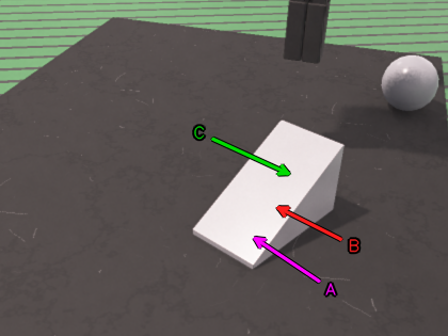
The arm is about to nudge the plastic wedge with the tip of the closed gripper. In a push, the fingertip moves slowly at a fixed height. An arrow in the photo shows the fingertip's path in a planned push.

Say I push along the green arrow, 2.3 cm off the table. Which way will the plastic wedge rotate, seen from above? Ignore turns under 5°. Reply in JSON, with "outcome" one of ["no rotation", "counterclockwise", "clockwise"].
{"outcome": "clockwise"}
